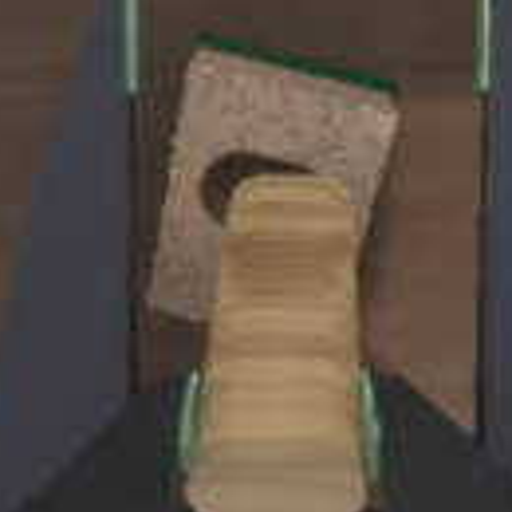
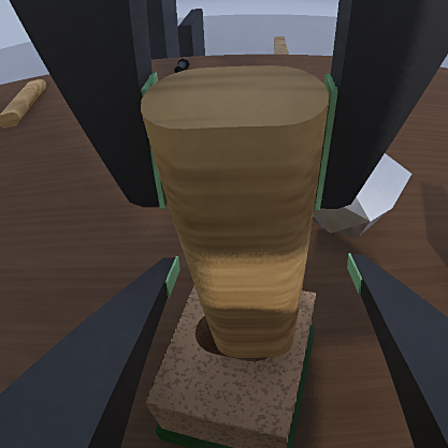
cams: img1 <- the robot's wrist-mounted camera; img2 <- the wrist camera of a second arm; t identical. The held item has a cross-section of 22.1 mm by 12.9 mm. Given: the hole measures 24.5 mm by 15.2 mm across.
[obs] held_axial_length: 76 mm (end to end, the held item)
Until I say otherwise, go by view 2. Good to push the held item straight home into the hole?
No. Swing the held item's back end 11 degrees to the far side, pivoting on its tip. Roll it 14 degrees clockwise, as seen from its back end. Move the held item 4.6 mm left and 1.7 mm to the far side. Then slide it straight in.
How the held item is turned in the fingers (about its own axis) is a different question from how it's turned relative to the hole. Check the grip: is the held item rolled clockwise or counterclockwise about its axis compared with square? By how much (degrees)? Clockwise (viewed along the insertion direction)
0 degrees
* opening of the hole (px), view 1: [265, 198]
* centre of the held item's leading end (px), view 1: [291, 207]
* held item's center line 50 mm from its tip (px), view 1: [282, 367]
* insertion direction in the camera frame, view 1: [0.01, -0.43, 0.90]
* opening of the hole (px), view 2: [237, 334]
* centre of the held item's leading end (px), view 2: [254, 335]
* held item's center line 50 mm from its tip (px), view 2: [244, 226]
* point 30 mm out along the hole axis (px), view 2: [230, 262]
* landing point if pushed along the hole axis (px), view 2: [254, 338]
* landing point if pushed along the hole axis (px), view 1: [291, 205]
